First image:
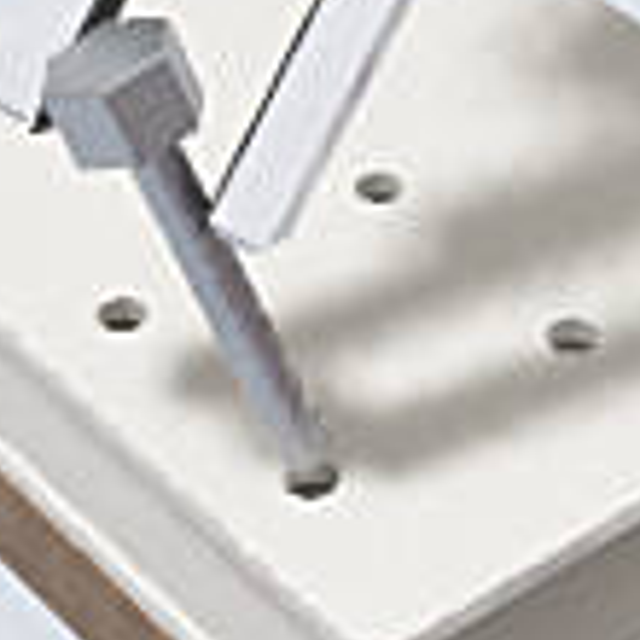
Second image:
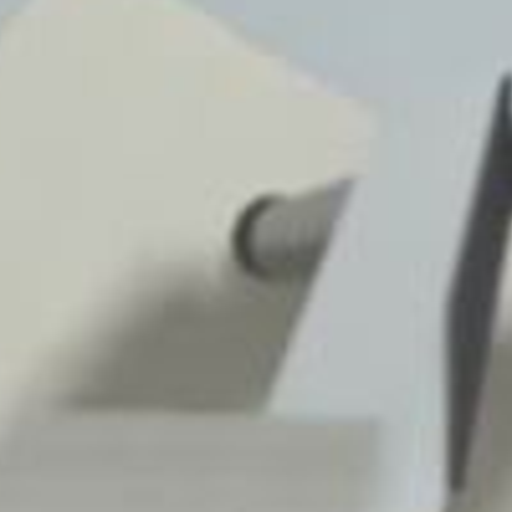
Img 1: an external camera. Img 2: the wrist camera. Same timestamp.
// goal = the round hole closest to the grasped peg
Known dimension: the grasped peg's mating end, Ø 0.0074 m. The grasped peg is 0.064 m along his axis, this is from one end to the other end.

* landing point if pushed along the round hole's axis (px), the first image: (307, 473)
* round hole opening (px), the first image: (310, 479)
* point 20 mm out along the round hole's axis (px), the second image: (310, 205)
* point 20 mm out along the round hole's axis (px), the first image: (306, 365)
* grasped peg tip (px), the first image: (306, 451)
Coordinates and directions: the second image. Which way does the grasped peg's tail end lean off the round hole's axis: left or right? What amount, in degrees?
right, 21 degrees
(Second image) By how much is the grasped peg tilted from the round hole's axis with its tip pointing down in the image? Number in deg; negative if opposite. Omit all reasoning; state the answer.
4
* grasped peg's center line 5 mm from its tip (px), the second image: (319, 232)
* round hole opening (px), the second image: (273, 237)
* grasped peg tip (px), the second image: (290, 241)
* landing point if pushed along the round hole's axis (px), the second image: (283, 247)
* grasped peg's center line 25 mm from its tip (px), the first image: (231, 305)
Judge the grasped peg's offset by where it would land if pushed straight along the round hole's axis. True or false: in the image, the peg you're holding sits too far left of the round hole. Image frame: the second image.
False
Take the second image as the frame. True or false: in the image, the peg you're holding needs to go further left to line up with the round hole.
True
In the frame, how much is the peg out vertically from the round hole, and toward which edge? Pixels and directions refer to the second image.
0.9 mm, toward the bottom edge
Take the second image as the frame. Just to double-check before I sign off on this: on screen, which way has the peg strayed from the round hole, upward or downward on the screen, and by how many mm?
Downward, 0.9 mm
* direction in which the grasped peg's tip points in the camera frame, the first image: [0.34, 0.78, 0.53]
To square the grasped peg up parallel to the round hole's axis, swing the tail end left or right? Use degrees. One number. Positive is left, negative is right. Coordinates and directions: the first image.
-21
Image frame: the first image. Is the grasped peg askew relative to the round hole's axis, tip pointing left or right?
right
